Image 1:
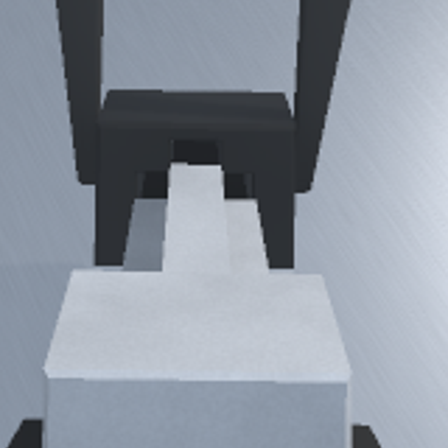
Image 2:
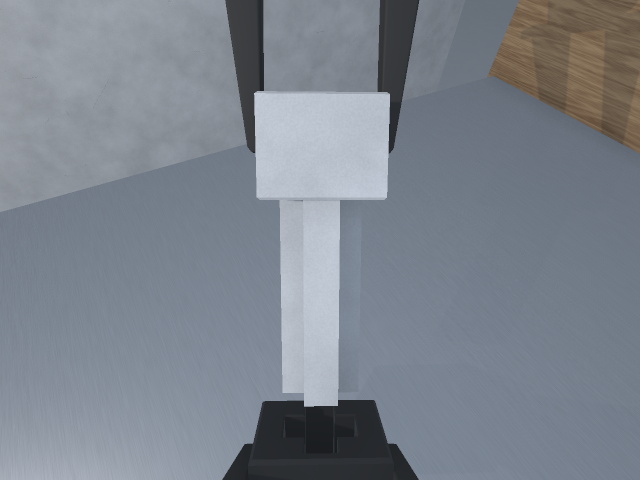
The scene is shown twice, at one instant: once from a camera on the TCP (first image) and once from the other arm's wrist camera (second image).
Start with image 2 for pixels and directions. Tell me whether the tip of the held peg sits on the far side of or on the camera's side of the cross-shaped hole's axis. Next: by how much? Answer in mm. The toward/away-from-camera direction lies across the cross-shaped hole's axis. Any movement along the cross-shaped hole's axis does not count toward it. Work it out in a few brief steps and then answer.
Image 2: tip at x=320, y=383, cross-shaped hole at x=320, y=425
Image 1: tip at x=195, y=225, cross-shaped hole at x=194, y=198
Let g be the gap along the axis, d the offset away from image 2's camera, and s the offset to the right in image 2
s ≈ -0.2 mm
In image 2 it looks 18.3 mm out along the axis: 0.81 g + 0.59 d = 18.3
In image 1 it looks 7.5 mm out along the axis: 0.33 g + 0.94 d - 0.04 s = 7.5
Solving: g = 22.6 mm, d = 0.1 mm
=> 0.1 mm to the far side
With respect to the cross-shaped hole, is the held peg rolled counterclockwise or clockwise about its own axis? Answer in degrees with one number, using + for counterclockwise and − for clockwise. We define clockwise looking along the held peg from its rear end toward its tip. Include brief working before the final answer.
Across its tip, its midline runs from x=283, y=384 to x=356, y=383
Matched to the cross-shaped hole, that would run from x=283, y=384 to x=356, y=383
So it's rolled about 0°
=> 0
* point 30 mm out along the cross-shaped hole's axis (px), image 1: x=194, y=234
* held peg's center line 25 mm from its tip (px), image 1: x=195, y=259
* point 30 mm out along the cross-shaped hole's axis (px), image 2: x=320, y=370
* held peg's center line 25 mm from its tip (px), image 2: x=320, y=336
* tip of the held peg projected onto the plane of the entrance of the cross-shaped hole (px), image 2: x=319, y=425
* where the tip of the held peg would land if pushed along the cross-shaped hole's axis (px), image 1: x=195, y=198
